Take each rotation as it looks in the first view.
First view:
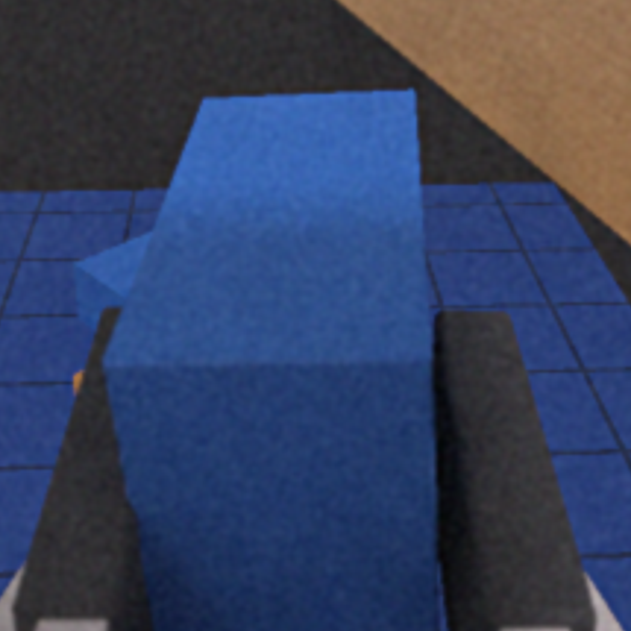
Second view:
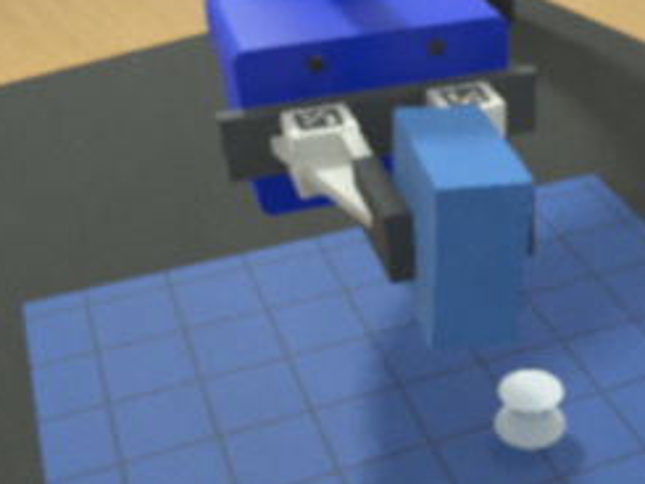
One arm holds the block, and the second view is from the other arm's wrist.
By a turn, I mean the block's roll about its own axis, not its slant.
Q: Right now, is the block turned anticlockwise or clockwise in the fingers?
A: anticlockwise

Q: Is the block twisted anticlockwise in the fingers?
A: yes

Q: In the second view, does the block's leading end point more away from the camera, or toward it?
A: toward

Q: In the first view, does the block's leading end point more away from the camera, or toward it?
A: away
